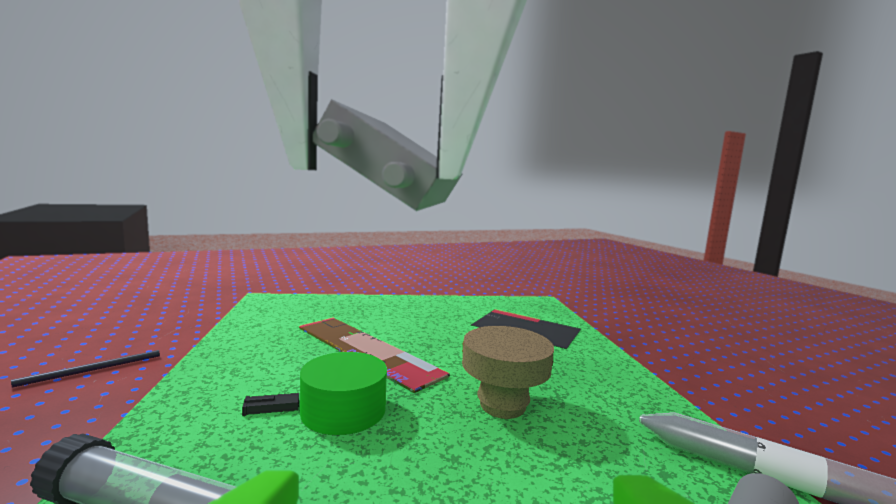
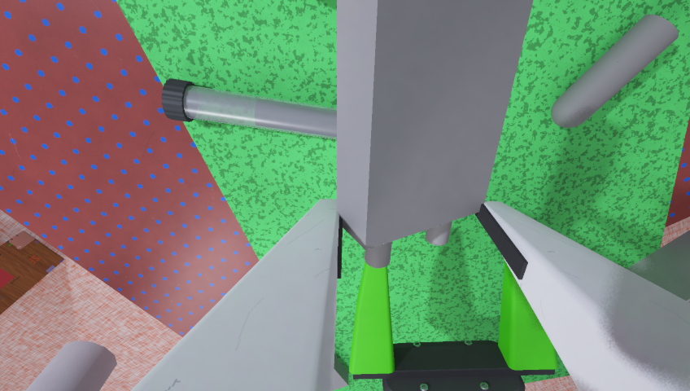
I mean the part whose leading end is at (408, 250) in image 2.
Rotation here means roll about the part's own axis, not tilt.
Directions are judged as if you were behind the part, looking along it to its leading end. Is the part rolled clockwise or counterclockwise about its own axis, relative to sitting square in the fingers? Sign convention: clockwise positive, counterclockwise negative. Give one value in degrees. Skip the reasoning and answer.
-29

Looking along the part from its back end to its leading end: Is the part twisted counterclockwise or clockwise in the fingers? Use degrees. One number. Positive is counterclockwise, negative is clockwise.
29

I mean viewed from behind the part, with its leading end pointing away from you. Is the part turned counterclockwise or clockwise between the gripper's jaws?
Counterclockwise

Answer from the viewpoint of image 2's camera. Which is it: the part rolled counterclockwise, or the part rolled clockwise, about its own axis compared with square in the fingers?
Counterclockwise
